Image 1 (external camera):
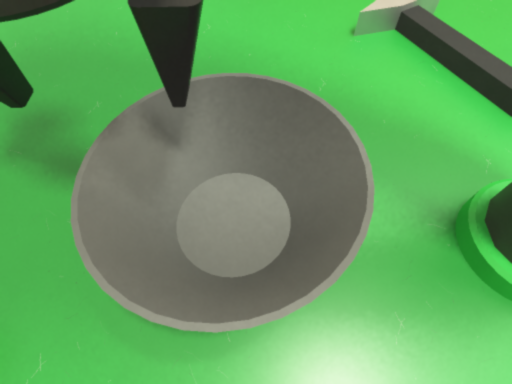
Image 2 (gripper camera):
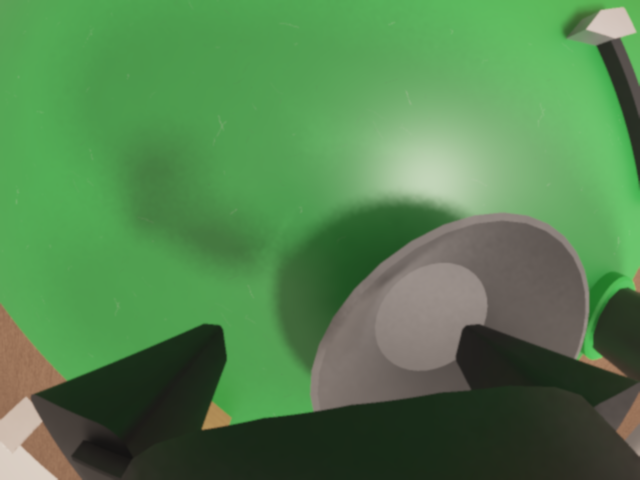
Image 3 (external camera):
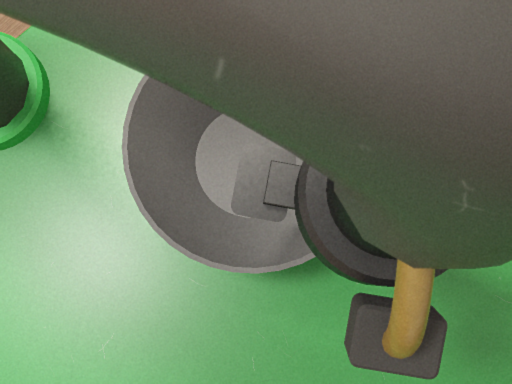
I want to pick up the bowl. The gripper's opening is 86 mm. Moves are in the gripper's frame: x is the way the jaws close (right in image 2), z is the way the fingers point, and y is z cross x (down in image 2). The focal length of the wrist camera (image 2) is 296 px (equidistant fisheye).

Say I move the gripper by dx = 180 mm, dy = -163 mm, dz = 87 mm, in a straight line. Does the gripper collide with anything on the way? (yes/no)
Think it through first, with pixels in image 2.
Path of the gripper's tip: [346, 348] to [563, 67]
Height above the table: 90 mm to 3 mm
After 61 mm, a finger hits the bowl at [541, 222].
Answer: yes

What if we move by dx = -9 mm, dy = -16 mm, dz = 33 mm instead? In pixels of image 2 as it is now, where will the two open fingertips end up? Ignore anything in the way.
[224, 271] and [417, 275]

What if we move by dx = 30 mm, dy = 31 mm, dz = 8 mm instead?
[309, 397] and [491, 382]

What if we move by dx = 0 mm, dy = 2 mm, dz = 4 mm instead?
[229, 341] and [453, 340]

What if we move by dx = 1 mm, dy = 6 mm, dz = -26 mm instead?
[206, 404] and [485, 398]

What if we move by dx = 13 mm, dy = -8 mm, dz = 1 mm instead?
[259, 326] and [489, 321]

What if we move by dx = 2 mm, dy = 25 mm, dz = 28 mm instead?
[251, 357] and [429, 357]

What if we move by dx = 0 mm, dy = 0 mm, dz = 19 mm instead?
[237, 320] and [441, 321]
